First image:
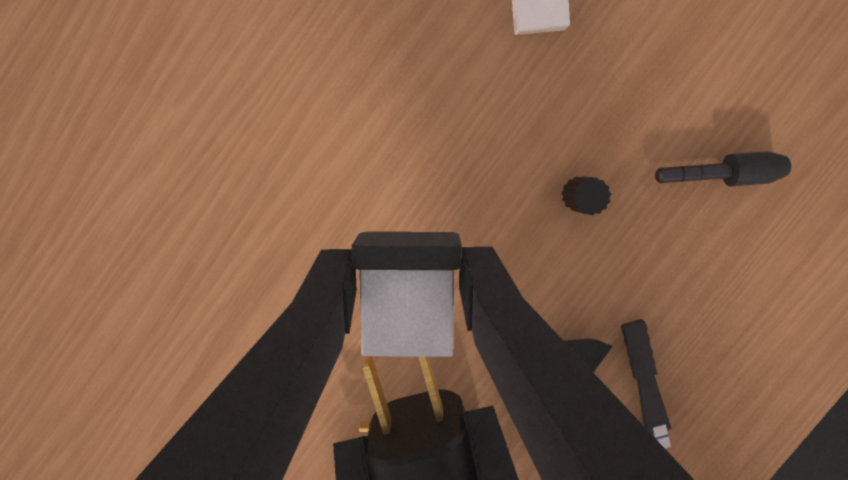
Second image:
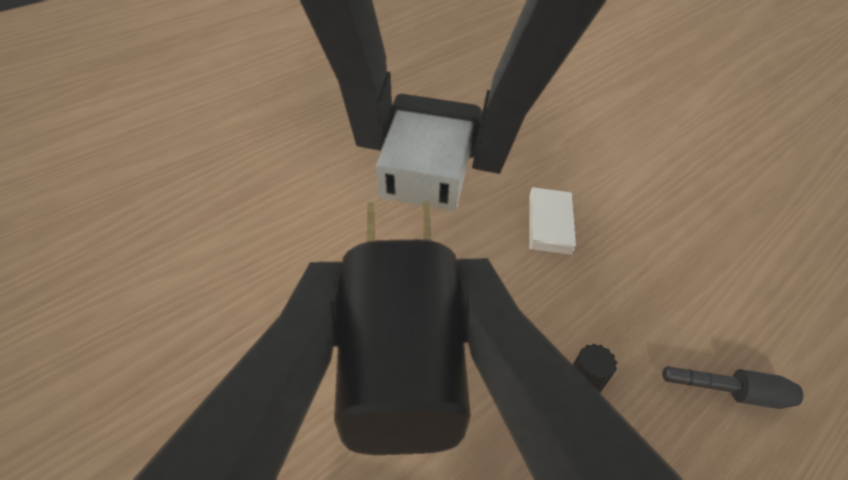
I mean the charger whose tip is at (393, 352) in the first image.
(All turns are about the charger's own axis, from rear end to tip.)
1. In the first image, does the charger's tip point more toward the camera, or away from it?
toward
